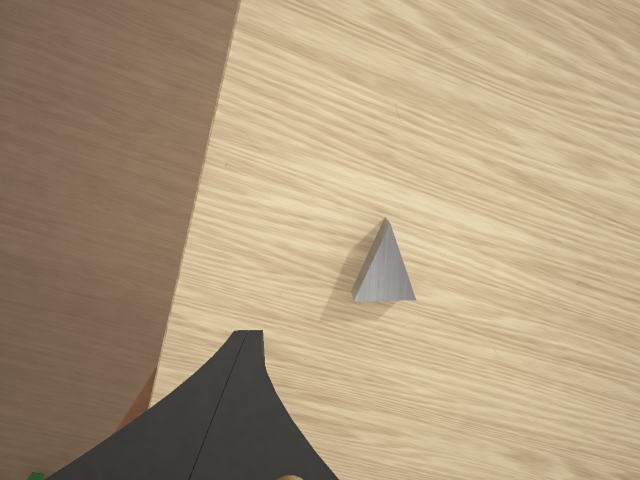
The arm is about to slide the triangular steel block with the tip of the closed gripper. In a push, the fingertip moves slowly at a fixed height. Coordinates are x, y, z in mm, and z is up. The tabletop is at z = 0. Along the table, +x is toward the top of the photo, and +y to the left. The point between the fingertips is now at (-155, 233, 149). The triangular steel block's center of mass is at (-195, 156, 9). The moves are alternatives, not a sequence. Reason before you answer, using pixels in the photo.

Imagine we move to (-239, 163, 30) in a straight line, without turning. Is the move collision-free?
Path of the gripper's tip: (250, 345) to (378, 335)
Height above the table: 149 mm to 30 mm
Nothing is in the way.
Answer: Yes

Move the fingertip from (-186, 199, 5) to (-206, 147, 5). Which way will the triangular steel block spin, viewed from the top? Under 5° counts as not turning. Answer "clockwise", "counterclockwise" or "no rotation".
Center of mass: (384, 271)
Path: (330, 260) to (393, 281)
Looking along the push, its line passes 7 mm right of the center of mass.
Pushing on the right turns it counterclockwise.
Answer: counterclockwise
